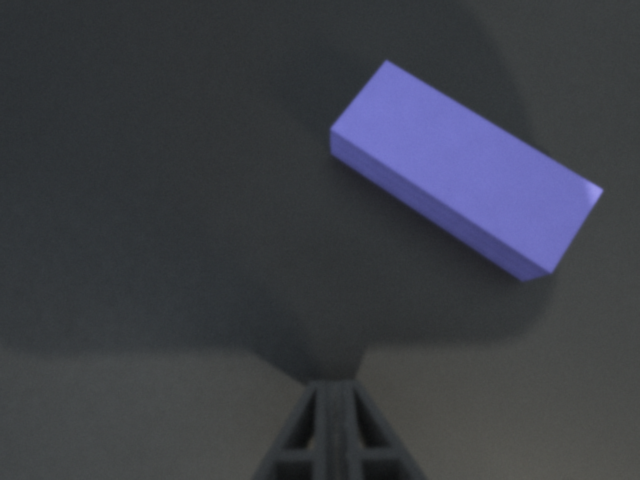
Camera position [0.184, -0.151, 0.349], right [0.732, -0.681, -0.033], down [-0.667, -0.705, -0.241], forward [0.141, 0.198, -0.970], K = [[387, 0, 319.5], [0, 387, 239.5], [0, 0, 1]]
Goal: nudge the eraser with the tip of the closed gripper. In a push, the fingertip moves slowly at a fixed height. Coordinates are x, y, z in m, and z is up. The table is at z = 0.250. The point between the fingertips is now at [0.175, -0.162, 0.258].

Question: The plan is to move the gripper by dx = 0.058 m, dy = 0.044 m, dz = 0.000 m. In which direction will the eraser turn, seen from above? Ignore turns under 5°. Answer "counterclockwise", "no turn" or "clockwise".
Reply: clockwise
